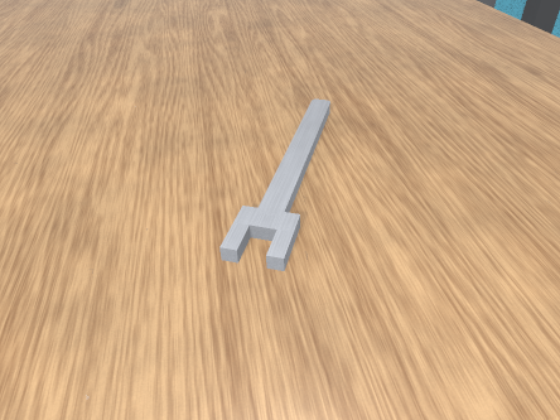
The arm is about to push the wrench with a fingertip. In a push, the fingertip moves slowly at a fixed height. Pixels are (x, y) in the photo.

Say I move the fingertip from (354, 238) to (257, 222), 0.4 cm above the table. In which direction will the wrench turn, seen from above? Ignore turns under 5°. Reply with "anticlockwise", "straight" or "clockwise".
clockwise
